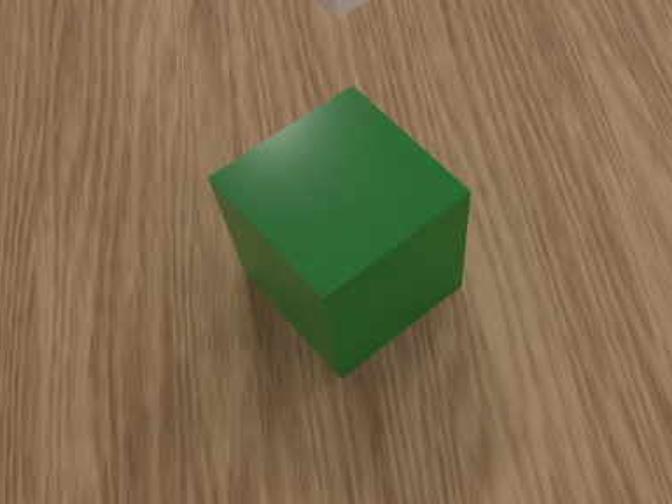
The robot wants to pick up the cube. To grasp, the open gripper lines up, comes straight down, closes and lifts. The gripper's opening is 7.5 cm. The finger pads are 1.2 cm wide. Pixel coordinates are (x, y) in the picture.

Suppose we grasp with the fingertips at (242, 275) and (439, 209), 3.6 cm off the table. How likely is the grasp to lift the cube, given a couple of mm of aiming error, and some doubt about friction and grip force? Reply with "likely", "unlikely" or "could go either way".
could go either way
